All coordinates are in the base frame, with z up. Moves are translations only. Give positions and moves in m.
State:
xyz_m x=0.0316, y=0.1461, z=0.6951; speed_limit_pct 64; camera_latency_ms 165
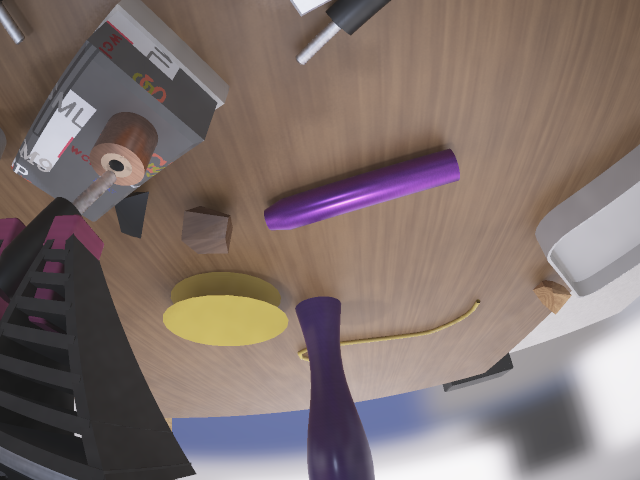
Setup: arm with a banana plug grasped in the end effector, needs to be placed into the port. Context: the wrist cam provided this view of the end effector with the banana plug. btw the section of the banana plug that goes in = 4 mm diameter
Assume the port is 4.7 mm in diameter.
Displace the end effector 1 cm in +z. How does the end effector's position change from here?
x=0.0000, y=0.0000, z=0.0100
